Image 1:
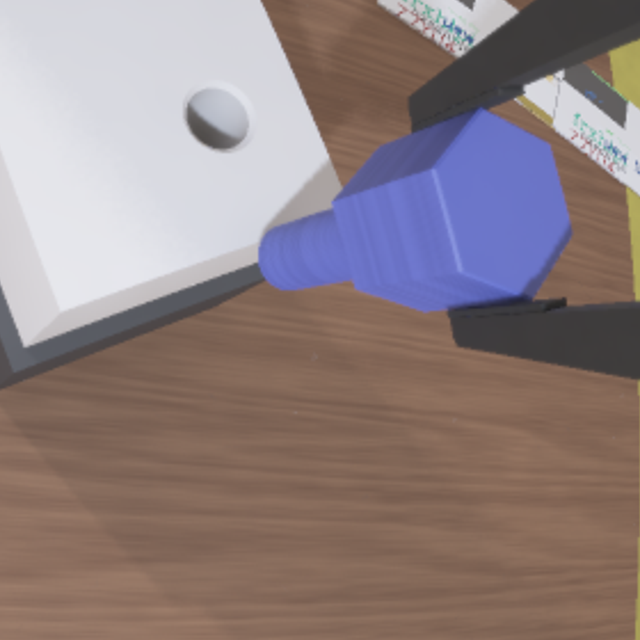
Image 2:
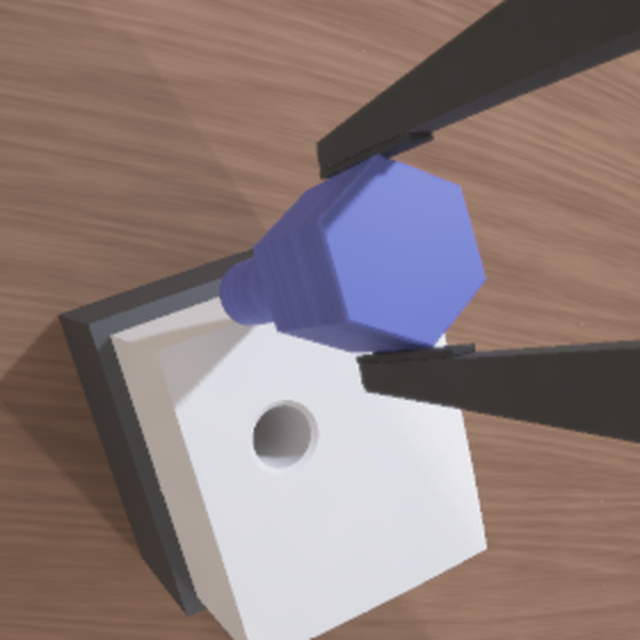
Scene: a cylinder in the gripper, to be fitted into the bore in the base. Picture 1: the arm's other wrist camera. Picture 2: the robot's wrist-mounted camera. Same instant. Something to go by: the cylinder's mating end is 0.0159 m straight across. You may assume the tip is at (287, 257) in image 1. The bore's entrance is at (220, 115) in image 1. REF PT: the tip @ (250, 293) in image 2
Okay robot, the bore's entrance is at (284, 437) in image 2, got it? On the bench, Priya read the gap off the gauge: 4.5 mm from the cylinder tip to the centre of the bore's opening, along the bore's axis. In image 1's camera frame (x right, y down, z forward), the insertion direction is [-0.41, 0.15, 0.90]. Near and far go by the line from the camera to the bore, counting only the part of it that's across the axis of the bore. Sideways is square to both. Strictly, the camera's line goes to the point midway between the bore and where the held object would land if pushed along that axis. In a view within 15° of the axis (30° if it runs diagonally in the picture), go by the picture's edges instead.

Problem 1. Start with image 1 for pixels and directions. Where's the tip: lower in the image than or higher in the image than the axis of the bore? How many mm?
37 mm lower
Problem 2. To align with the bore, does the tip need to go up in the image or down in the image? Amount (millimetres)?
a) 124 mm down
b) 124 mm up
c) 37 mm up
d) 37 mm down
c
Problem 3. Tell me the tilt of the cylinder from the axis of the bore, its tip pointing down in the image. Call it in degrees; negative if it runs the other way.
-7
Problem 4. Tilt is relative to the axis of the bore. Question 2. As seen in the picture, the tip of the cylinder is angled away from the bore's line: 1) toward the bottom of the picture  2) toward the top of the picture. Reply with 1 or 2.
2
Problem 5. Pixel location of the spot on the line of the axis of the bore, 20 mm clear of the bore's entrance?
(253, 81)
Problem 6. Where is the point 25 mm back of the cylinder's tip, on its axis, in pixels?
(345, 243)
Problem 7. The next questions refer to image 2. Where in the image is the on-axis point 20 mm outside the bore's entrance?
(318, 453)
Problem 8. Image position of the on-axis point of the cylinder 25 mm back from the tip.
(289, 282)
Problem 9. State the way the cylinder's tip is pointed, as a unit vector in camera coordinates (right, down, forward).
[-0.24, -0.01, 0.97]
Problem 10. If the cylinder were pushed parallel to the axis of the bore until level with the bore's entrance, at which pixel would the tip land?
(243, 293)
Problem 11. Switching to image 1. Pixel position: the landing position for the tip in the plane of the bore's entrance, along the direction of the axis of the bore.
(279, 262)
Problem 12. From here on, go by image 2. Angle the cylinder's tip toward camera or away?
toward
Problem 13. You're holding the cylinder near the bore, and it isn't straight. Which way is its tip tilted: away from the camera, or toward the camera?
away
